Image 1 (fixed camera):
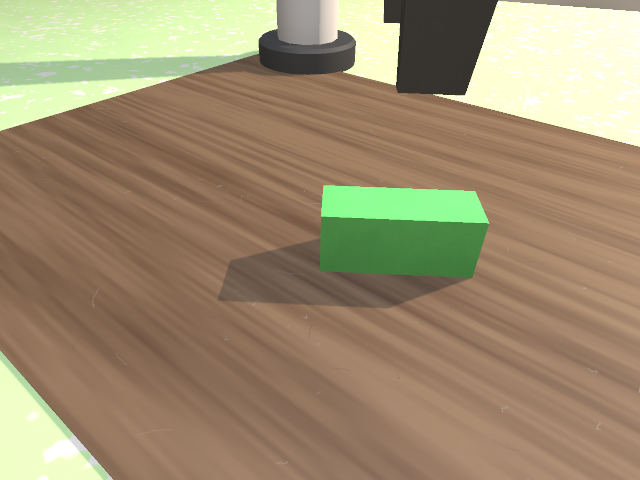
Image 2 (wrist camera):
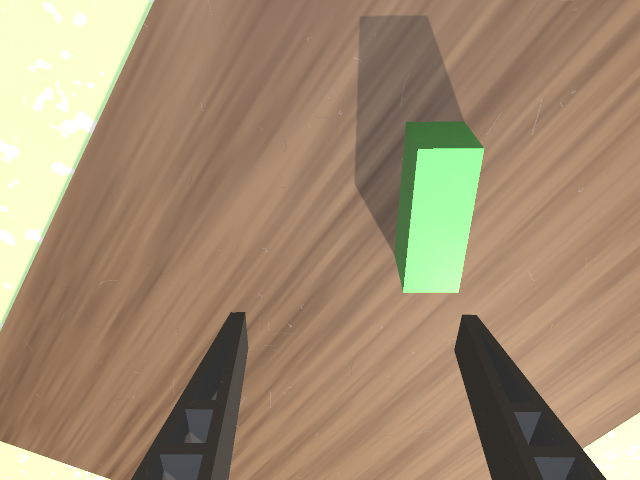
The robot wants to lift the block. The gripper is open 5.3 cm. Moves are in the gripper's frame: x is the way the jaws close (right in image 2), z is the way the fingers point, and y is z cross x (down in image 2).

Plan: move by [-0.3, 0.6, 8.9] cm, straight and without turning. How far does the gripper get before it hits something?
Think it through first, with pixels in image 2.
Path of the gripper's tip: [352, 331] to [332, 191]
Height above the table: 9.3 cm to 0.5 cm
After 6.7 cm, a finger hits the block at [409, 230].
Answer: About 6.7 cm

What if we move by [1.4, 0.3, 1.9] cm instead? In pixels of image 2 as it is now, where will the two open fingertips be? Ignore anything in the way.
[306, 292] and [490, 294]

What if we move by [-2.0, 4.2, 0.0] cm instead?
[187, 436] and [367, 437]

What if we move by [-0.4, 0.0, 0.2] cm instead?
[231, 326] and [440, 328]

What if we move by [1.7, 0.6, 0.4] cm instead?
[315, 338] and [515, 340]

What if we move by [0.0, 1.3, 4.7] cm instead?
[265, 265] and [419, 266]

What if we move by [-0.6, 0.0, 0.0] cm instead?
[223, 330] and [435, 332]

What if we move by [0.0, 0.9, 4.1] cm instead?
[263, 264] and [423, 266]

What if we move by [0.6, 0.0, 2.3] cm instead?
[275, 276] and [458, 278]
